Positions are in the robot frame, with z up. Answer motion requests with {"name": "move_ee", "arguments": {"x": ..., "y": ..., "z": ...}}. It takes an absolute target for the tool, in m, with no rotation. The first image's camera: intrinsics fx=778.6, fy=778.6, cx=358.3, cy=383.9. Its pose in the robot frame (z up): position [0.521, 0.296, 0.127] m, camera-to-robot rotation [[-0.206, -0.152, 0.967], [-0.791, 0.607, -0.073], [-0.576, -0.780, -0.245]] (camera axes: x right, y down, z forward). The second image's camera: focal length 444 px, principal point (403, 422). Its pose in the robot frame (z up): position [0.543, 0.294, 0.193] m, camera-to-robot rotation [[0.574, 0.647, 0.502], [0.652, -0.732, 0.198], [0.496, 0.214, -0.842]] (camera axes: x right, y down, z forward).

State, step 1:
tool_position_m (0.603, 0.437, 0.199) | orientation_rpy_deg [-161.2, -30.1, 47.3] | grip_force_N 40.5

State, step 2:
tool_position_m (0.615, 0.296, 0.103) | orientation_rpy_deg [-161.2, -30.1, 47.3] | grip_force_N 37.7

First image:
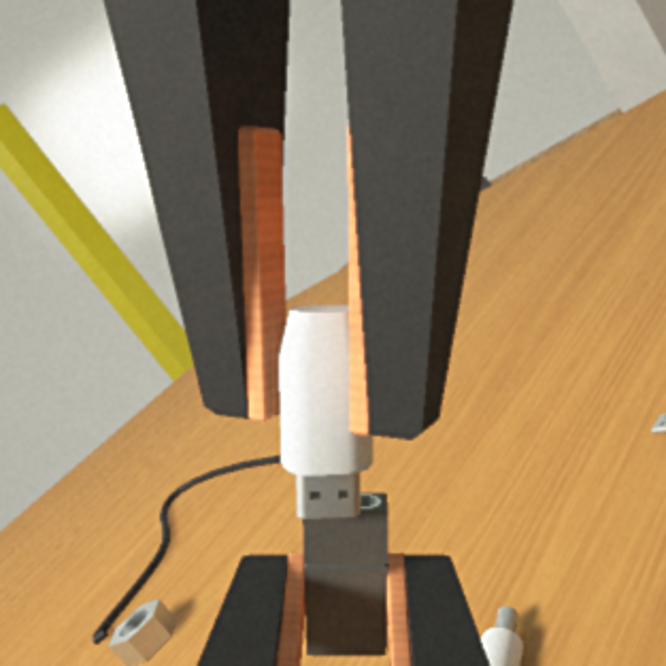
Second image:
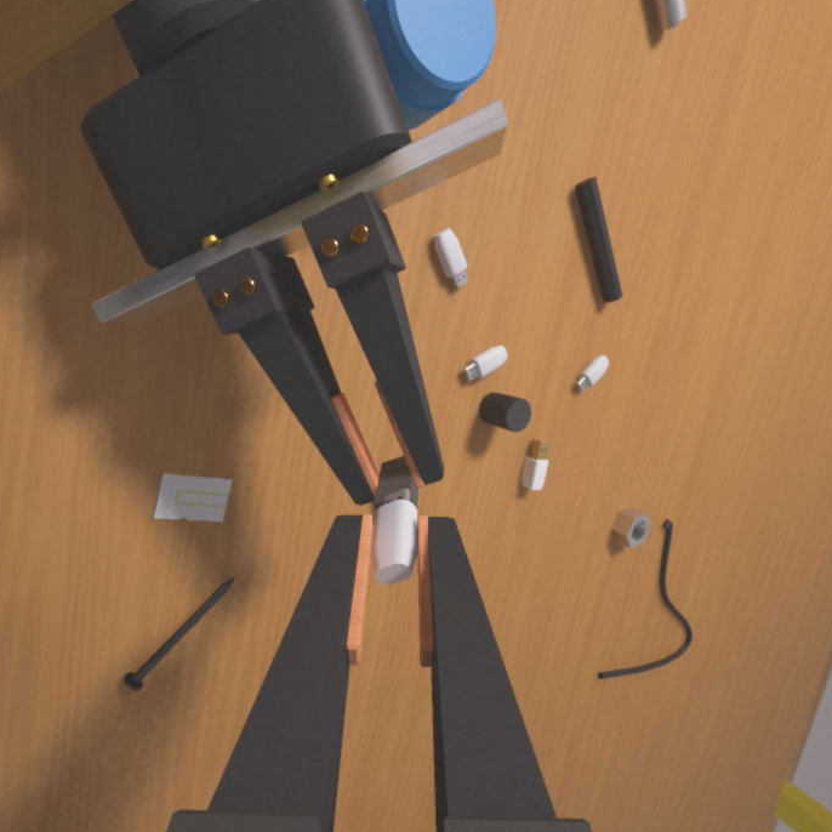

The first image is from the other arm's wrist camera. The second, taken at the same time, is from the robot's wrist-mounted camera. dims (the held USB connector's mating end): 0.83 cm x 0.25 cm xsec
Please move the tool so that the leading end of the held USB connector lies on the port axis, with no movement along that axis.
{"name": "move_ee", "arguments": {"x": 0.619, "y": 0.293, "z": 0.102}}
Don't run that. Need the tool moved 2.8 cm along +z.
{"name": "move_ee", "arguments": {"x": 0.615, "y": 0.296, "z": 0.131}}
